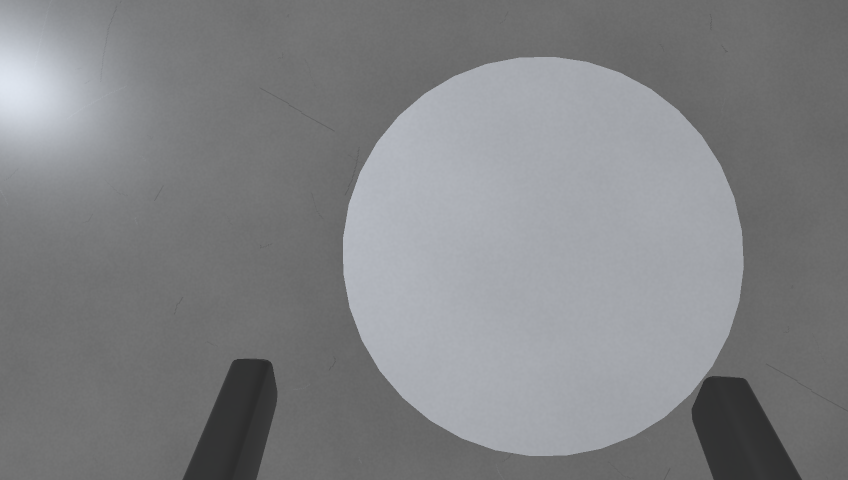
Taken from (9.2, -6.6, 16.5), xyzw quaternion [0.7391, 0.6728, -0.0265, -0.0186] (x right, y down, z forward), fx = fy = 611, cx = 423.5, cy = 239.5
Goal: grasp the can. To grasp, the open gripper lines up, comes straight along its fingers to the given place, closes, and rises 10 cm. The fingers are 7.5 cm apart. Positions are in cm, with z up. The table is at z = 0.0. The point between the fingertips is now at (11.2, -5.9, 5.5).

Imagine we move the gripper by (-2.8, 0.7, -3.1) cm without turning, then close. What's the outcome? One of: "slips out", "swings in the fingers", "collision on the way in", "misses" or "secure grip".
collision on the way in
